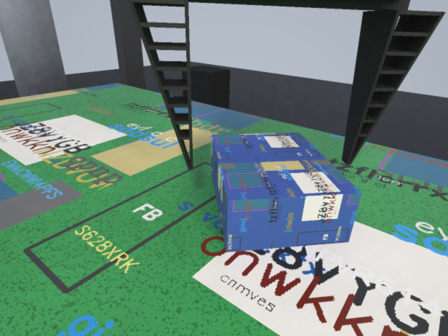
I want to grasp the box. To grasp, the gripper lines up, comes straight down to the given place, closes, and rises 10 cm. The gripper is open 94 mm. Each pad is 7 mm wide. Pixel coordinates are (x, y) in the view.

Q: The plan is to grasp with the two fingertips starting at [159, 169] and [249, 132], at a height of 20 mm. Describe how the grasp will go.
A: It slips out as the fingers close.
